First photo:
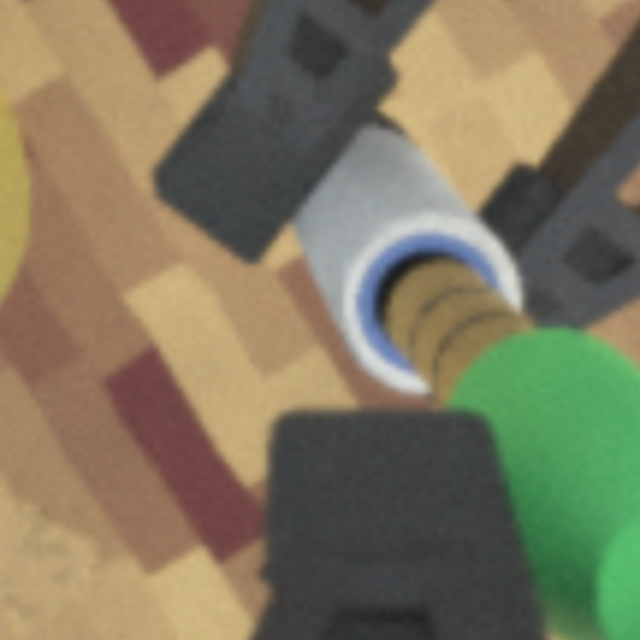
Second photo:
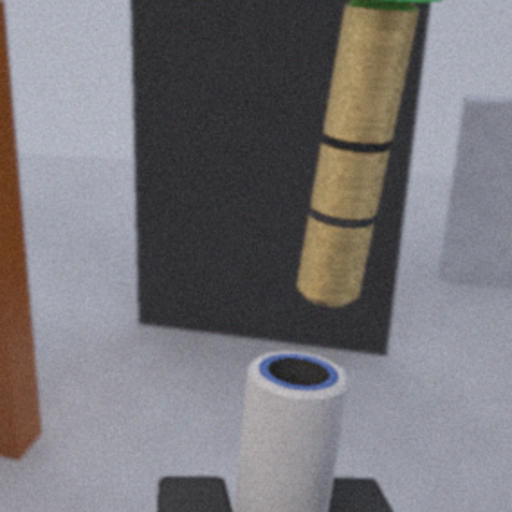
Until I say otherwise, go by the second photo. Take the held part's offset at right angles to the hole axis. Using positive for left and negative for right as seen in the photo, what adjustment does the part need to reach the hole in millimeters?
+1.9 mm
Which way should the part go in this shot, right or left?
It should go left.
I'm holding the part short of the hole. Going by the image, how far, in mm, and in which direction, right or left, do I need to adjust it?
1.9 mm, left
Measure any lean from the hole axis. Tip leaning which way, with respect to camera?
Away from the camera.
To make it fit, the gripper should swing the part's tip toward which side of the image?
Right
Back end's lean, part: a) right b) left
a
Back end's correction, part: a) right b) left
b
